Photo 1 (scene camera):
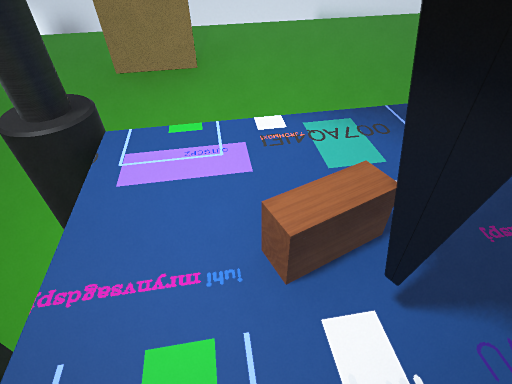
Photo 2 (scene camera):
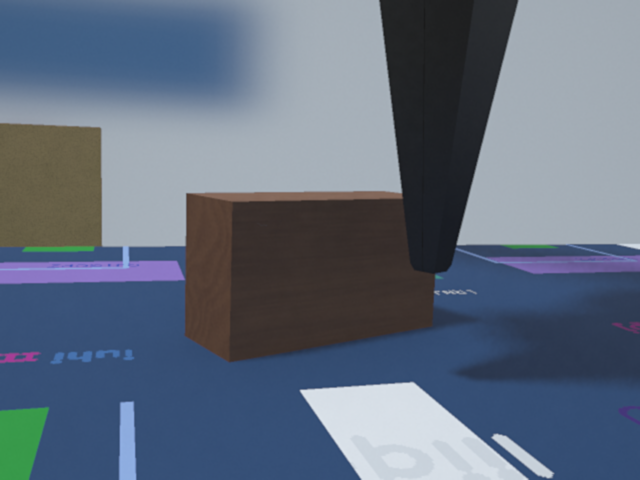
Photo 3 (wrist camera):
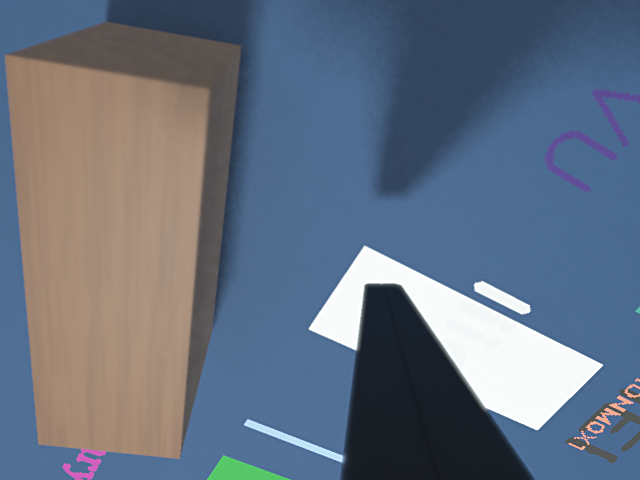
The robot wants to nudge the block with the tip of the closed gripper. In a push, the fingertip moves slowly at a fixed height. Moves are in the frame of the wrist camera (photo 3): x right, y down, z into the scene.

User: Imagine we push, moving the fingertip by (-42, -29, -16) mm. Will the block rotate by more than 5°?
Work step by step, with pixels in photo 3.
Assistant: The push goes from (380, 294) to (157, 140).
In photo 3, it goes mostly left.
The center of mass is at (142, 239). Projected to the push's height, it's at (133, 254).
The push's line passes above the center of mass.
Pushing left, above the center of mass, turns it counterclockwise.
Answer: Yes

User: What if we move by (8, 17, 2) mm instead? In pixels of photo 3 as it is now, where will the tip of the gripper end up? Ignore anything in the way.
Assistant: (417, 372)

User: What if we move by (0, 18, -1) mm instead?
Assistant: (381, 383)
